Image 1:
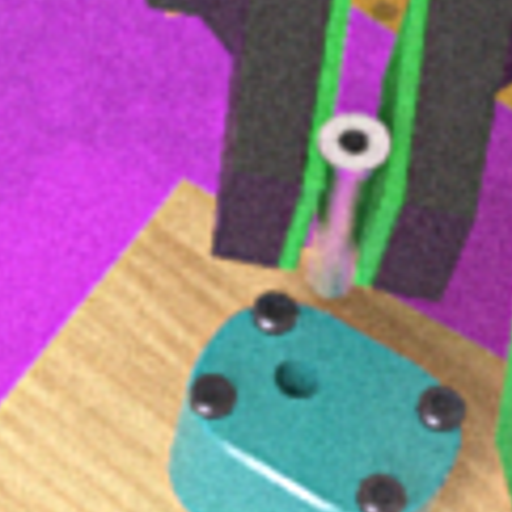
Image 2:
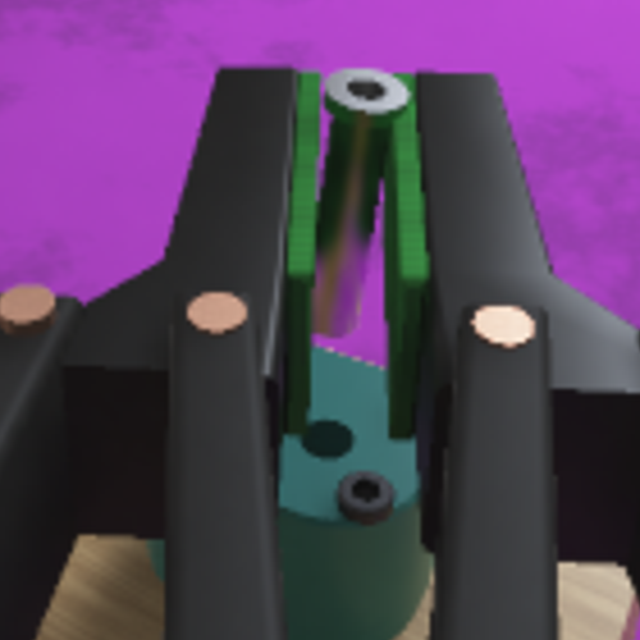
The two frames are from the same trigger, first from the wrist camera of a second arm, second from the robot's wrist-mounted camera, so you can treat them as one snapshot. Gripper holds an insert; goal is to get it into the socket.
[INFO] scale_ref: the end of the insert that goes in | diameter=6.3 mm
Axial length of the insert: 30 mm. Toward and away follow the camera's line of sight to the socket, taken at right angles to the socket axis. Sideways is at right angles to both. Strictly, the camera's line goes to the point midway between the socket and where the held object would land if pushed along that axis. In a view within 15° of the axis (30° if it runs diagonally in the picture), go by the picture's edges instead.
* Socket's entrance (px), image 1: (297, 379)
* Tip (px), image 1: (330, 277)
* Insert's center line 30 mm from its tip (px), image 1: (354, 142)
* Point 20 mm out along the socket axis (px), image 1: (323, 302)
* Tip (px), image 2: (330, 319)
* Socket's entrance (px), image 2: (327, 439)
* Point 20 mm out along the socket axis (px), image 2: (332, 313)
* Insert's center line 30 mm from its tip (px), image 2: (366, 90)
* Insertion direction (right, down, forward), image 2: [0.01, 0.86, 0.52]
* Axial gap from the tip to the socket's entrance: 21.7 mm
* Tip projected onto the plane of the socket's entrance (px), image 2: (324, 457)
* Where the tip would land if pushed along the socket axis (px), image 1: (301, 361)

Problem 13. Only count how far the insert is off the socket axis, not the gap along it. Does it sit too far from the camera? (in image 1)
Yes.

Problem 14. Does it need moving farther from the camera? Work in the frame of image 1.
No.

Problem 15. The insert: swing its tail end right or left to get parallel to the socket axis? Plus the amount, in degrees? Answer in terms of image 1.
Right, 5 degrees

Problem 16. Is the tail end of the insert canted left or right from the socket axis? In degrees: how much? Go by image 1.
Left, 5 degrees

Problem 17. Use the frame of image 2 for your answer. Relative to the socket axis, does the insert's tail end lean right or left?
Right

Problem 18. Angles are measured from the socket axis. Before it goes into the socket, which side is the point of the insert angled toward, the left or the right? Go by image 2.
It's angled toward the left.
